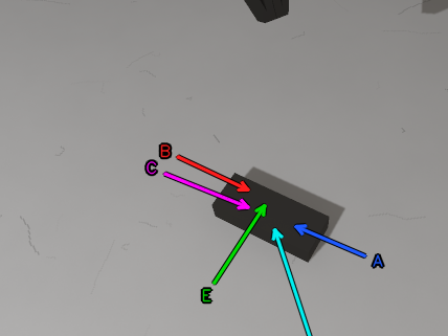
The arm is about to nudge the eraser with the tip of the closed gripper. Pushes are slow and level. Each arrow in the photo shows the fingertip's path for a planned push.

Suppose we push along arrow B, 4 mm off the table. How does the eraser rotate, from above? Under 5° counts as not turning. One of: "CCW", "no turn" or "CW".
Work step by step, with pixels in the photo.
The push goes from [178, 157] to [247, 189].
In the photo, it goes mostly right.
The center of mass is at [270, 216].
The push's line passes above the center of mass.
Pushing right, above the center of mass, turns it clockwise.
Answer: CW
